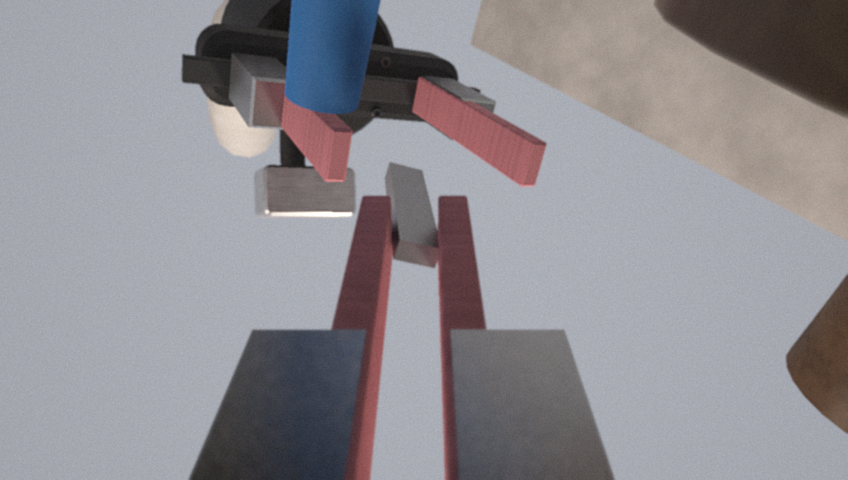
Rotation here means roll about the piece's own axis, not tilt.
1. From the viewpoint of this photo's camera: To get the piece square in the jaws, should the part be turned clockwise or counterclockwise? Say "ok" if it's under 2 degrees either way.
counterclockwise
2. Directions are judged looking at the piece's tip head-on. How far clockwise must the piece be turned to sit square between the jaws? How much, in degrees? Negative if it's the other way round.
17.5
